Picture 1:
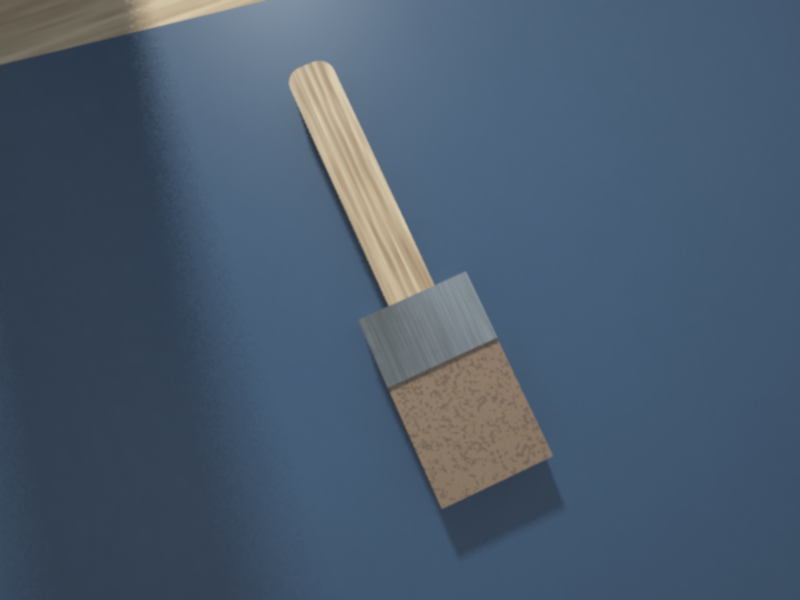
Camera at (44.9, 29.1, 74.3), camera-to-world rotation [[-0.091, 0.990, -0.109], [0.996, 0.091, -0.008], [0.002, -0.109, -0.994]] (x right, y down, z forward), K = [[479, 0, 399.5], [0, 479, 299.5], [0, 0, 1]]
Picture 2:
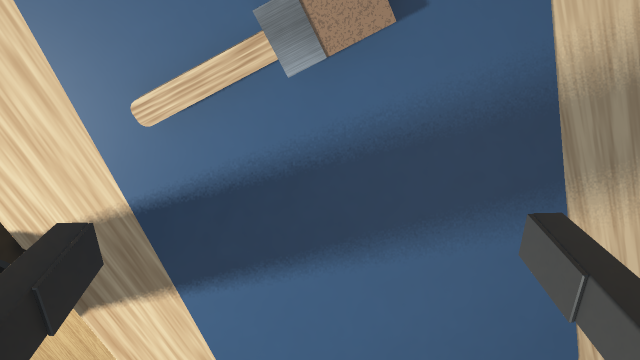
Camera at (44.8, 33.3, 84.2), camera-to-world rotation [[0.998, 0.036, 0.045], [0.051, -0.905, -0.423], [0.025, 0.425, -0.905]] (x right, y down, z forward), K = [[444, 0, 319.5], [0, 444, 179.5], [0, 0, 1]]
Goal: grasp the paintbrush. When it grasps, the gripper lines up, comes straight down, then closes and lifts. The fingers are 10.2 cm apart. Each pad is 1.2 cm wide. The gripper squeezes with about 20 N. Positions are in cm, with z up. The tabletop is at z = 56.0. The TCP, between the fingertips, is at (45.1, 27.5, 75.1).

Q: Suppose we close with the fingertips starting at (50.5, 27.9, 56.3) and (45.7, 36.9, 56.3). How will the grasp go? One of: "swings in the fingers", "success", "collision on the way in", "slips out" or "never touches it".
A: success

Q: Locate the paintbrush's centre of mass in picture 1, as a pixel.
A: (413, 302)
